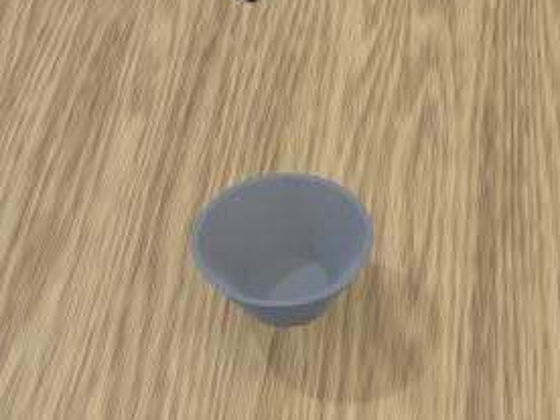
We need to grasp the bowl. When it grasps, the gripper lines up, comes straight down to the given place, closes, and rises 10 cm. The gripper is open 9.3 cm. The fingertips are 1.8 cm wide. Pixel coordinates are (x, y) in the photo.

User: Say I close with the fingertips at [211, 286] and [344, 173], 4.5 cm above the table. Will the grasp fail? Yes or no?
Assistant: Yes
